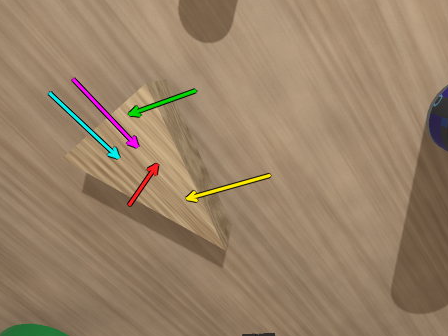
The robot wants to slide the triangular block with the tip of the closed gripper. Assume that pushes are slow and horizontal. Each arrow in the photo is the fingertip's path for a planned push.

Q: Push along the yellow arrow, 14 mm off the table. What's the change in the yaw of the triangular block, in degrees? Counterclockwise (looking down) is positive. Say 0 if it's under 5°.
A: -30
